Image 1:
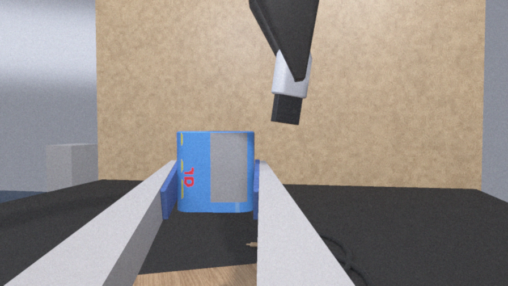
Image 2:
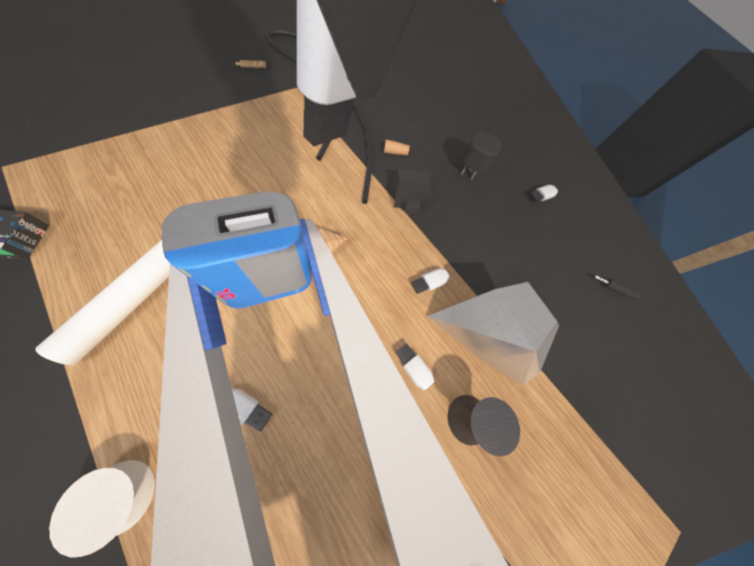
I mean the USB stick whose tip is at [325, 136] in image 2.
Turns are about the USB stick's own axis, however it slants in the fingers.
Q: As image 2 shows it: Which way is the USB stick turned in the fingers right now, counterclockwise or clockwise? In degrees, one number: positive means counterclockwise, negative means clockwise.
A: 24
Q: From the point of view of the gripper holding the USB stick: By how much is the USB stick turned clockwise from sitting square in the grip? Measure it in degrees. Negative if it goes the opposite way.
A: -24
